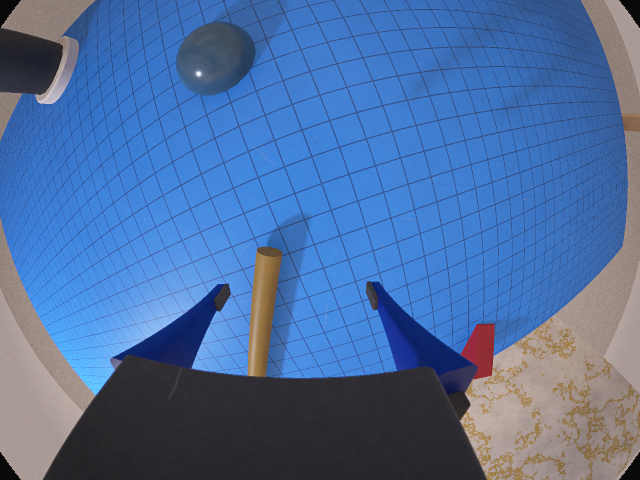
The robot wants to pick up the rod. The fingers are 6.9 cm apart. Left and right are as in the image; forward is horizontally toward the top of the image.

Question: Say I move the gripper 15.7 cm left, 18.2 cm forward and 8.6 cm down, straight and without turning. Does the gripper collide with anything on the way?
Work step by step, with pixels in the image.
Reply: Path of the gripper's tip: (296, 288) to (144, 61)
Height above the table: 7.3 cm to -1.3 cm
After 17.0 cm, a finger hits the dome at (205, 83).
Answer: Yes.

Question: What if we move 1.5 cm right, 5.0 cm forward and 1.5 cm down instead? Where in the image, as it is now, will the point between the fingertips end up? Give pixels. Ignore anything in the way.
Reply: (326, 182)

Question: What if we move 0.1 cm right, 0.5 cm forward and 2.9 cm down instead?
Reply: (301, 258)

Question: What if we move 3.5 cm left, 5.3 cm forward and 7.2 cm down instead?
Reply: (254, 176)

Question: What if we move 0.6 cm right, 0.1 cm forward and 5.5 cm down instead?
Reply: (309, 249)

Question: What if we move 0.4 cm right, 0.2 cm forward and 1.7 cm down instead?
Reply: (306, 270)

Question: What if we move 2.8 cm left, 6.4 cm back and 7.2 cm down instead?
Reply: (272, 311)

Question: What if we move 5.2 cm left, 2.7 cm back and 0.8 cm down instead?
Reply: (214, 319)

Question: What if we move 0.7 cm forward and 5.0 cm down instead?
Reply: (301, 244)
